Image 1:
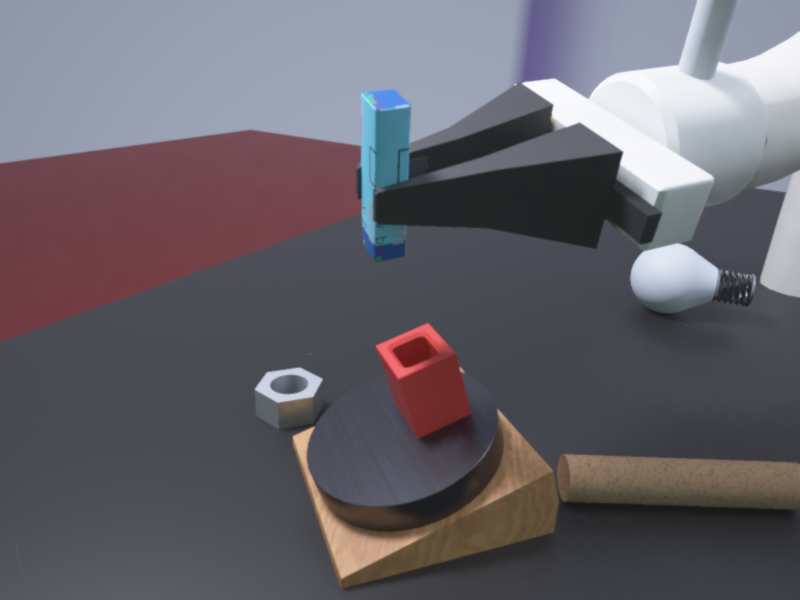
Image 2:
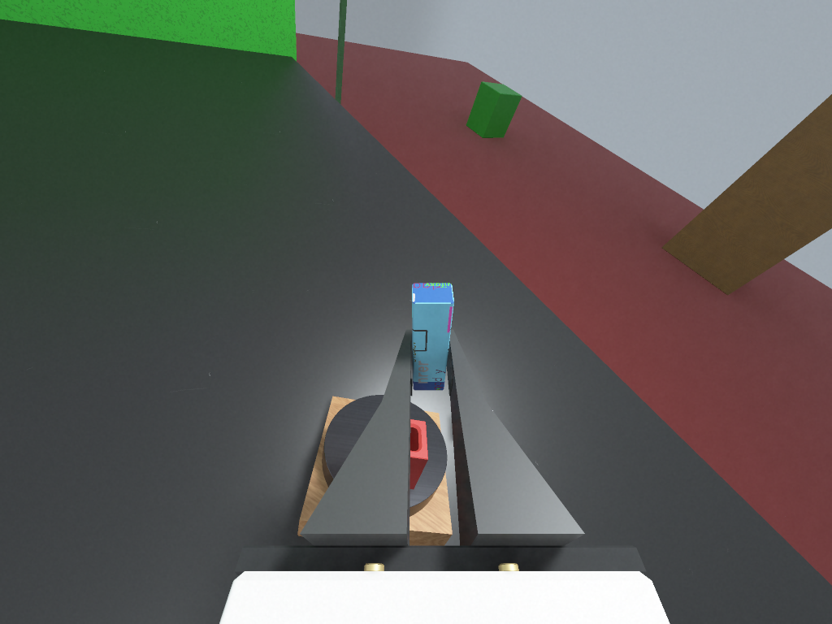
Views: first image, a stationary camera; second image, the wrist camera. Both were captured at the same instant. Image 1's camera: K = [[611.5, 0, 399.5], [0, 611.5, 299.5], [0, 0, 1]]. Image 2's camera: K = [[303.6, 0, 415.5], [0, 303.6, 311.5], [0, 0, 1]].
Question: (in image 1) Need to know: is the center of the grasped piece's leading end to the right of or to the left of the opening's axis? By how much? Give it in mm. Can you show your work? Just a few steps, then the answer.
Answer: Tip at x=383, y=248, opening at x=414, y=349
Gap along the axis ≈ 47.8 mm
Pushed straight in, it lands at x=412, y=347
Its miss has a component of 0.5 px to the left
Scale that way ≈ 2.34 px/mm
Offset = 0.5 / 2.34 = 0.2 mm
Answer: Left, 0.2 mm
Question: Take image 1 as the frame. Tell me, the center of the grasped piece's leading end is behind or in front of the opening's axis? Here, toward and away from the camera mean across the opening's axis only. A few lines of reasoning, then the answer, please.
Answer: Image 1: tip at x=383, y=248, opening at x=414, y=349
Image 2: tip at x=428, y=380, opening at x=403, y=435
Let g be the gap along the axis, d the offset away from image 1's camera, and s the offset to the right in image 1
s ≈ -0.2 mm
In image 1 it looks 40.9 mm out along the axis: 0.84 g + 0.55 d = 40.9
In image 2 it looks 1.6 mm across the axis (right is positive): 1.0 d + 0.09 s = 1.6
Solving: g = 47.6 mm, d = 1.6 mm
Answer: Behind
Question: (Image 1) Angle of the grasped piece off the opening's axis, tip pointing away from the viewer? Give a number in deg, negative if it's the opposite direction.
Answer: 12
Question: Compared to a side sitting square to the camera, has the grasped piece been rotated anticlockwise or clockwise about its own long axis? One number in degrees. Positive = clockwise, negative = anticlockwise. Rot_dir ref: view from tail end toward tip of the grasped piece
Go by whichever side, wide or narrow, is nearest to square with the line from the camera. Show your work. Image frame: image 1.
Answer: Across its tip, its midline runs from x=368, y=252 to x=398, y=245
Square to the camera, that would run from x=367, y=248 to x=399, y=249
So it's rolled about 21° anticlockwise
Answer: -21
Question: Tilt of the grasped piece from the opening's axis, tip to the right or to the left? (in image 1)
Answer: Left
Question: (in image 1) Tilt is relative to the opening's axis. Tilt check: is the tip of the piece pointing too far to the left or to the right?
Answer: left
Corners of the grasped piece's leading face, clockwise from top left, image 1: x=361, y=241, x=390, y=235, x=405, y=256, x=375, y=263
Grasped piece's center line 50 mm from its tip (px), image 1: x=385, y=127
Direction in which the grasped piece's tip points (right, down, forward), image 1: [-0.03, 0.77, 0.63]
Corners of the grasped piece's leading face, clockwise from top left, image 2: x=413, y=370, x=442, y=370, x=444, y=390, x=413, y=390
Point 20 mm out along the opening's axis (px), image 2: x=411, y=414
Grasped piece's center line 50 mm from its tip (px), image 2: x=431, y=310
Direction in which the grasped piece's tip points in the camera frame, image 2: [0.00, 0.72, 0.69]
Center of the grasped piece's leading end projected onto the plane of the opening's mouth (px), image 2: x=406, y=436
